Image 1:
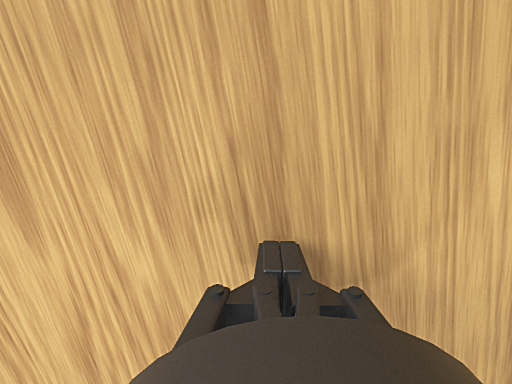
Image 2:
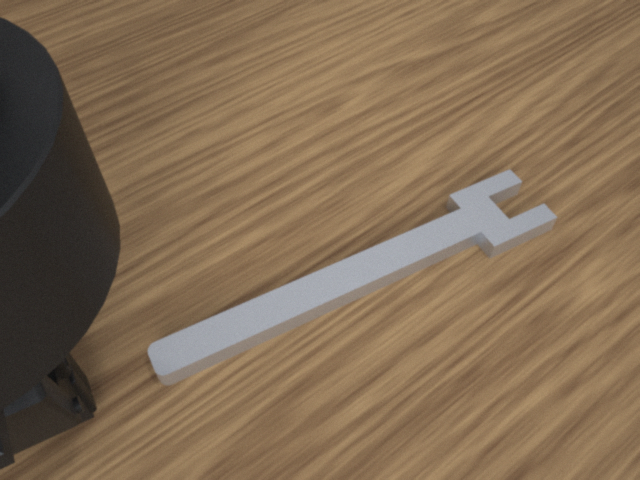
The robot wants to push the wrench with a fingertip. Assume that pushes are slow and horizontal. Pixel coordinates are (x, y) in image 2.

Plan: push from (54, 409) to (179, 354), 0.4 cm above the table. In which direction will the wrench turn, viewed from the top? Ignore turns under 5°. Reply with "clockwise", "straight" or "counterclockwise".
straight
